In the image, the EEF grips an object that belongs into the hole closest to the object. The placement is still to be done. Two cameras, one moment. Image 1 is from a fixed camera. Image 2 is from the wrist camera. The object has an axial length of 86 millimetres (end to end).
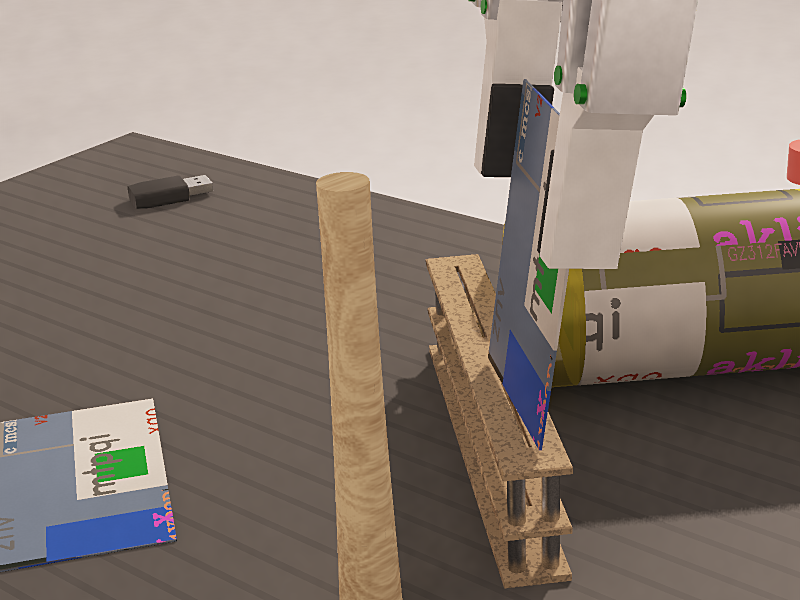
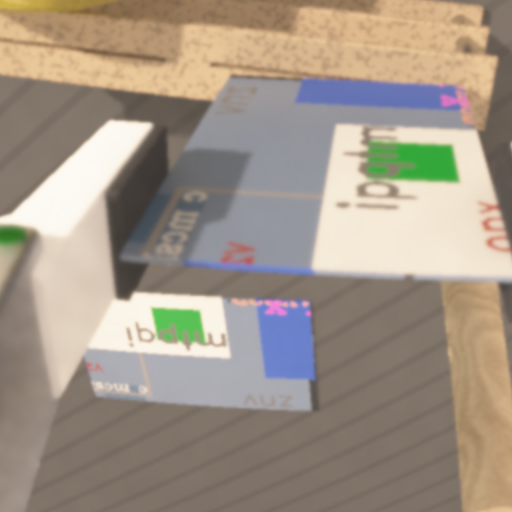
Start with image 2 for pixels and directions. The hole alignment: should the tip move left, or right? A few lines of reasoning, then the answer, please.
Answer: Tip at (346, 81), hole at (325, 77)
Gap along the axis ≈ 1.3 mm
Pushed straight in, it lands at (346, 79)
Its miss has a component of 21.4 px right
Scale that way ≈ 4.32 px/mm
Offset = 21.4 / 4.32 = 5.0 mm
So: Left
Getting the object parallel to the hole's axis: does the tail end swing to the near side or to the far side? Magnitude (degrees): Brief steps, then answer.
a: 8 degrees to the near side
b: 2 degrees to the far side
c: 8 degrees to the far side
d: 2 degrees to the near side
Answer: If it were straight, the object would be seen about 25° from end-on
It's seen about 17° from end-on
Its tail end leans 25 - 17 = 8° to the near side, so its tip points to the far side
So: c
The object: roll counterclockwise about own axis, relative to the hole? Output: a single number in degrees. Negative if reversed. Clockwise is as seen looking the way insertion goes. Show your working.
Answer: Across its tip, its midline runs from (236, 76) to (457, 87)
Matched to the hole, that would run from (236, 69) to (456, 94)
So it's rolled about 4° counterclockwise
So: 4
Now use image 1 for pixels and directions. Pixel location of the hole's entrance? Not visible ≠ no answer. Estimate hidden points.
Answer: (509, 397)
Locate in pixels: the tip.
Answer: (513, 401)
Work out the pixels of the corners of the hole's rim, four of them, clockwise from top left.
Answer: (490, 355), (494, 354), (530, 444), (525, 445)
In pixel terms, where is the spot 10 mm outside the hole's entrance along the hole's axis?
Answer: (508, 366)
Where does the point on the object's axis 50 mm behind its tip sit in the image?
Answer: (535, 237)
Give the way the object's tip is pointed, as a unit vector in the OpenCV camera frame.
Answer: [-0.09, 0.91, 0.41]
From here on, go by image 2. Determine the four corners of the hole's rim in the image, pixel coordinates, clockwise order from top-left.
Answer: (214, 62), (437, 87), (436, 92), (214, 67)
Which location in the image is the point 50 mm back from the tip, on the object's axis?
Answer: (332, 167)
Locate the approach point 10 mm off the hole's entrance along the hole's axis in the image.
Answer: (322, 96)
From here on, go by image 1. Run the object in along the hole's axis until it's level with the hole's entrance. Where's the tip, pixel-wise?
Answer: (513, 405)
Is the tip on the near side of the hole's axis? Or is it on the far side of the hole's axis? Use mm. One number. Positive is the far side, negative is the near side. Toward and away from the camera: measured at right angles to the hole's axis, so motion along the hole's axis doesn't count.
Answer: -4.8
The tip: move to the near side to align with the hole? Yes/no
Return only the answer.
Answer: No
